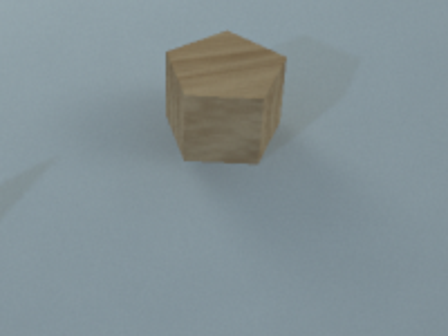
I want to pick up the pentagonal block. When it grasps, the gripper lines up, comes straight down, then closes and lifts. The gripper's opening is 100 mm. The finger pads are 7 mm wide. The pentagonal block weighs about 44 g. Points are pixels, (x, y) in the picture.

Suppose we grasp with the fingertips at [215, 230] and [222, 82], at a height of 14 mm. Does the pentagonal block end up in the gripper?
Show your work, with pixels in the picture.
Way in: a finger hits the pentagonal block at [214, 40].
Answer: No
